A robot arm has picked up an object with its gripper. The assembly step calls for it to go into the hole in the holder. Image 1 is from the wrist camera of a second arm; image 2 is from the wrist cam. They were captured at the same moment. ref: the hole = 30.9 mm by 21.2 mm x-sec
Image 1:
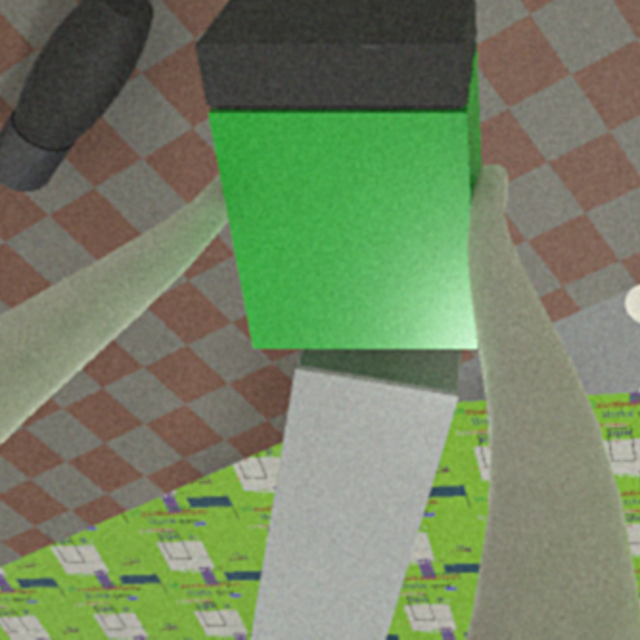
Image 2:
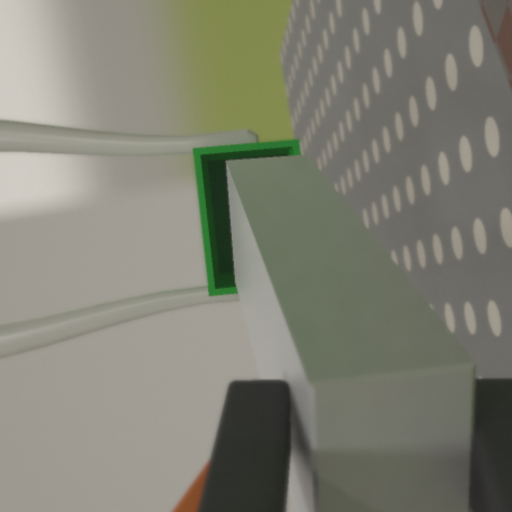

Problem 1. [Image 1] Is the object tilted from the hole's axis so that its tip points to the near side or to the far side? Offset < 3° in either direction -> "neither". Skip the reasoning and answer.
Near side
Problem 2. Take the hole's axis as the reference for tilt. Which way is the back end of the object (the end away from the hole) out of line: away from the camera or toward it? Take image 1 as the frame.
Away from the camera
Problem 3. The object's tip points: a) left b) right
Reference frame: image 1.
b
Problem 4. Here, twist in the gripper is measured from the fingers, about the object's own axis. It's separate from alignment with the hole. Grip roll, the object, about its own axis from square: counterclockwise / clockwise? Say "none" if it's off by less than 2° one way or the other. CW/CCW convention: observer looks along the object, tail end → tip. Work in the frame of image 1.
none
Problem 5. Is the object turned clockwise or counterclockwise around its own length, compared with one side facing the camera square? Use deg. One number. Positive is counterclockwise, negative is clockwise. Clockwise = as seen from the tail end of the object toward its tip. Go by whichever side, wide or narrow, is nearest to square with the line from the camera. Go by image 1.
-3
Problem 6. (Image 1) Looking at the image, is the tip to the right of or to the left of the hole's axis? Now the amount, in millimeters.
Right, 0.6 mm
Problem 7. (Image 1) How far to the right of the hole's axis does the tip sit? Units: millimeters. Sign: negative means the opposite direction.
0.6
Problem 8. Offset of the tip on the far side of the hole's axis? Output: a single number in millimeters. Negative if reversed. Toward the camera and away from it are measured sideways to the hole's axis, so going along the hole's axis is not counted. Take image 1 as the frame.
3.4
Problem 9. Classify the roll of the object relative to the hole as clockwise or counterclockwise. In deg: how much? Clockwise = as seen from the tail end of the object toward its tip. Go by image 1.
Clockwise, 1°
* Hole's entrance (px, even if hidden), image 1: x=376, y=300
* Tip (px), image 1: x=384, y=344
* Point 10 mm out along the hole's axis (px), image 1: x=381, y=348
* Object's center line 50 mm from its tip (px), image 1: x=343, y=521
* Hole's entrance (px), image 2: x=253, y=218
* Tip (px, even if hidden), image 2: x=270, y=218
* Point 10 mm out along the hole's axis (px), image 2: x=254, y=219
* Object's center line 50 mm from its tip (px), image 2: x=308, y=301
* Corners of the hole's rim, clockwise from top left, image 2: x=200, y=154, x=293, y=146, x=305, y=279, x=214, y=288
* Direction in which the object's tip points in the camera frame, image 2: [-0.19, -0.35, 0.92]
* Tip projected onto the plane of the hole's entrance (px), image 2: x=268, y=217
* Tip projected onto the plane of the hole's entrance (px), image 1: x=378, y=287
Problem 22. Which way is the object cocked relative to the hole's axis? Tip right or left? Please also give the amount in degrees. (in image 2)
Left, 5°
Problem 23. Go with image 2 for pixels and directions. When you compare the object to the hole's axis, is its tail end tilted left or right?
Right
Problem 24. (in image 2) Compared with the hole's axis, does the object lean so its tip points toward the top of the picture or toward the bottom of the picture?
Up
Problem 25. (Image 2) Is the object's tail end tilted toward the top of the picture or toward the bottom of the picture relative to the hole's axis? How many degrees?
Down, 14°
